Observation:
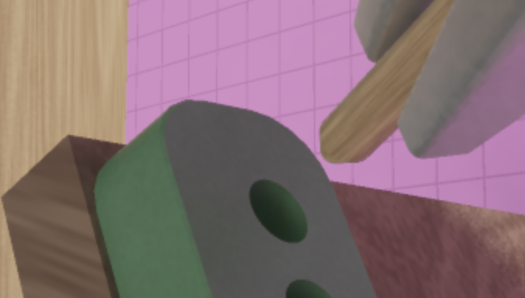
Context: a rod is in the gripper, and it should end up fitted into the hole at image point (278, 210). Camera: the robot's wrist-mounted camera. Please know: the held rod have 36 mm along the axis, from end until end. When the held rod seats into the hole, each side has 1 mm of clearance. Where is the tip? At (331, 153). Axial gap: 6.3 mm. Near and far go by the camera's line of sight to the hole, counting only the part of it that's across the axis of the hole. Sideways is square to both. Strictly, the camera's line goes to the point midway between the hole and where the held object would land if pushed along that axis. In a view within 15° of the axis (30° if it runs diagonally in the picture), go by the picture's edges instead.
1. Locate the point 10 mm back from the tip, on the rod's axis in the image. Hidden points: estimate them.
(381, 102)
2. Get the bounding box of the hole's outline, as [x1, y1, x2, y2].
[249, 179, 307, 243]
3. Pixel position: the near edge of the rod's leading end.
(323, 159)
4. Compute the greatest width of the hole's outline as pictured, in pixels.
75
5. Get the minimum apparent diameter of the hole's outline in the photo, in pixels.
42
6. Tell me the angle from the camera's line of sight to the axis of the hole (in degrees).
56
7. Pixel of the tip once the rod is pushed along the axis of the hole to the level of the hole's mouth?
(285, 186)
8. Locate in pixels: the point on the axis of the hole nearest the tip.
(324, 178)
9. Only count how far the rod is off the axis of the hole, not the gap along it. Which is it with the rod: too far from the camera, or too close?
Too far from the camera, 3.6 mm.
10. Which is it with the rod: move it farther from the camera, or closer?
Move it closer to the camera, 3.6 mm.
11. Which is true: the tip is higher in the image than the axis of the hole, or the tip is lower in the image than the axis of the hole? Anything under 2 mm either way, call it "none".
none
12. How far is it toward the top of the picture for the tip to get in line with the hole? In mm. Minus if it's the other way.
-1.6
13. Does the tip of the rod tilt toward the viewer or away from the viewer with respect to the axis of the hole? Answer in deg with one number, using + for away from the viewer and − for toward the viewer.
21
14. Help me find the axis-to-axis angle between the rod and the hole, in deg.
22
